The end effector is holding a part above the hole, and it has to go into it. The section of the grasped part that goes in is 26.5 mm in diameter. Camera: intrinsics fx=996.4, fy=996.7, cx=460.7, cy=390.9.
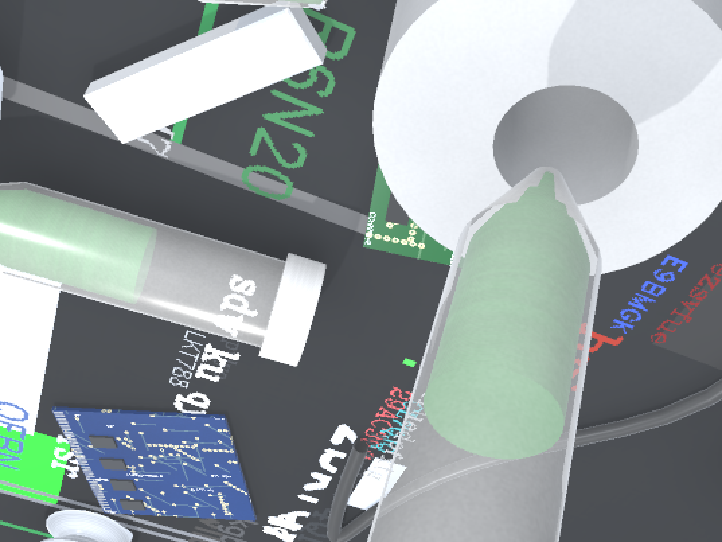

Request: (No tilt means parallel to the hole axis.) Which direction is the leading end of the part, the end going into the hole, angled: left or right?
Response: right
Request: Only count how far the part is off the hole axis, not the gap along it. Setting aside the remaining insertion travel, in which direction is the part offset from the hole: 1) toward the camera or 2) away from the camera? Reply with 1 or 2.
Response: 2
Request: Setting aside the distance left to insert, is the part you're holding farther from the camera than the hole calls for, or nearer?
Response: Farther
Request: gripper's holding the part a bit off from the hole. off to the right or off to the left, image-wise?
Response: to the left
